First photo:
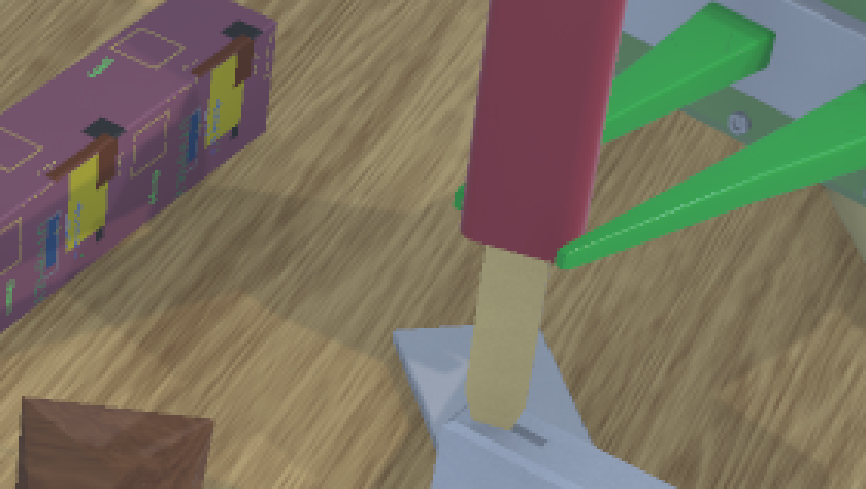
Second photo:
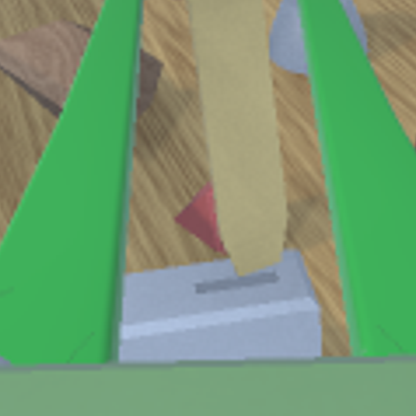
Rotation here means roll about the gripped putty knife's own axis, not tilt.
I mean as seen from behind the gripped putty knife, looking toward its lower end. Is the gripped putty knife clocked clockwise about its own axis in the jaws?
no
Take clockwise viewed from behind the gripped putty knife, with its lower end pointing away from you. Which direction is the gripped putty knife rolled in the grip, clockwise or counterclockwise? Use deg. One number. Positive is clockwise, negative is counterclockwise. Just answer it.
-24
